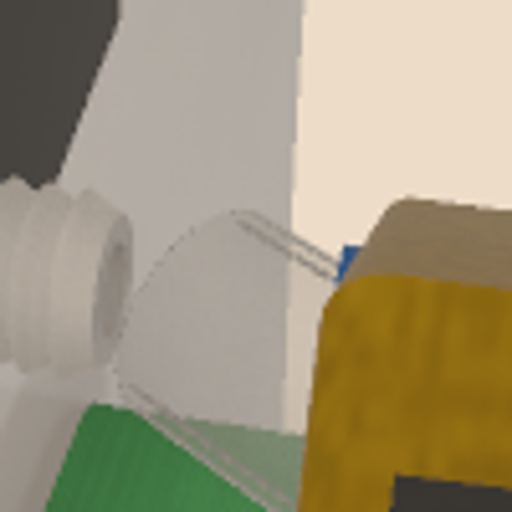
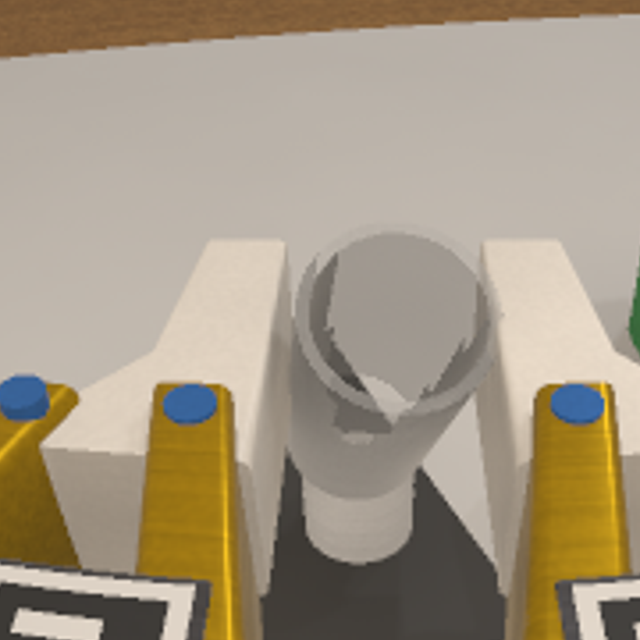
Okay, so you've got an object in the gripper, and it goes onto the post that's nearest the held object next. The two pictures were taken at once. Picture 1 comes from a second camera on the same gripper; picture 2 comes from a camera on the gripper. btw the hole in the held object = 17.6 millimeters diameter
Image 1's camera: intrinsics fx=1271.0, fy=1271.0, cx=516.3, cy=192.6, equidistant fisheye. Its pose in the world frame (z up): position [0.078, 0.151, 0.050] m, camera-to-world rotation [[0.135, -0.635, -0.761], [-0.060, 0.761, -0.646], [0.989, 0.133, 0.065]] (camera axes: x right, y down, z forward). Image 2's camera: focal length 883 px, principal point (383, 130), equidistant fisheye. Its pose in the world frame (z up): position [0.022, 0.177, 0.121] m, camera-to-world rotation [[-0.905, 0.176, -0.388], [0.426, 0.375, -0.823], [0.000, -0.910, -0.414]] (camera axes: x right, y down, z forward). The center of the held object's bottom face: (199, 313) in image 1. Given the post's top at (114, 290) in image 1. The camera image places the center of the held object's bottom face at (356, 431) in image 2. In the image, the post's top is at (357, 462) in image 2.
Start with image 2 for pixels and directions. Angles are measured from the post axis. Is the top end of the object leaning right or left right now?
Right
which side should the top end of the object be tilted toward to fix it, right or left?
left
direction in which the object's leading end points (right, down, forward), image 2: [-0.12, 0.55, 0.82]
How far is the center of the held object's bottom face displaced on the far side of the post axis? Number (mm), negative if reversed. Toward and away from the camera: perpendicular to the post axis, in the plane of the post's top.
-1.7
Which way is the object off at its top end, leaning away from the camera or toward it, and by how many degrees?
Toward the camera, 31.8°
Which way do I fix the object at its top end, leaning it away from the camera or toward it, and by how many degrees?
Away from the camera, 31.8°
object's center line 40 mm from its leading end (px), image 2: (392, 335)
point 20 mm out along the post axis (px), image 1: (337, 322)
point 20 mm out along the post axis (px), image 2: (354, 362)
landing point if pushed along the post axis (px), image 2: (357, 470)
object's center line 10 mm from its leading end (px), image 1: (286, 372)
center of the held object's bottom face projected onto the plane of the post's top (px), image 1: (108, 299)
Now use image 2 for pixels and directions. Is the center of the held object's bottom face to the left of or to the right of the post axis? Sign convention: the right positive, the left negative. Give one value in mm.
-0.1
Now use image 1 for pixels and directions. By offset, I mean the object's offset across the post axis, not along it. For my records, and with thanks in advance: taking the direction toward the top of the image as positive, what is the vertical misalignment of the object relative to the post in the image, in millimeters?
-0.9 mm
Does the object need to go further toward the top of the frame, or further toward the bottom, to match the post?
Further toward the top
